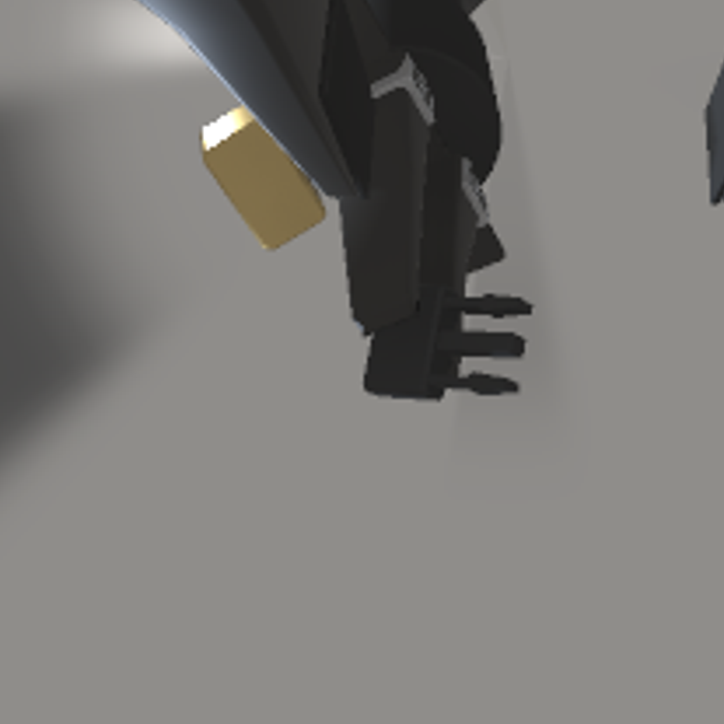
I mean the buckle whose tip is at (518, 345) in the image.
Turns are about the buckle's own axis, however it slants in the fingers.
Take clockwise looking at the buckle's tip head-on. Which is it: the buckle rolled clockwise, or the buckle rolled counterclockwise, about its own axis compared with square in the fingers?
Counterclockwise

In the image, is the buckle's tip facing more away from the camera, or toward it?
Toward

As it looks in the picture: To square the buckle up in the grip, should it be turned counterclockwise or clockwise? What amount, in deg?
Clockwise, 27 deg
